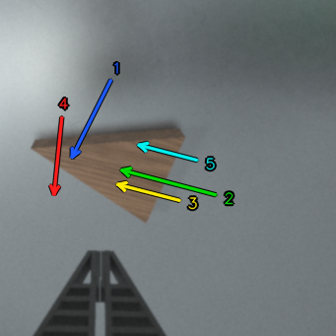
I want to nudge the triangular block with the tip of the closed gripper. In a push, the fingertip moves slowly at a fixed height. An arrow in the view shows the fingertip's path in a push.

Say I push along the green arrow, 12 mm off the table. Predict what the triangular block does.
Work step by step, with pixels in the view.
The push goes from (215, 194) to (122, 170).
In the view, it goes mostly left.
The center of mass is at (120, 167).
The push's line passes through the center of mass.
Pushing left, through the center of mass, slides it with almost no turn.
Answer: It slides along with almost no turn.
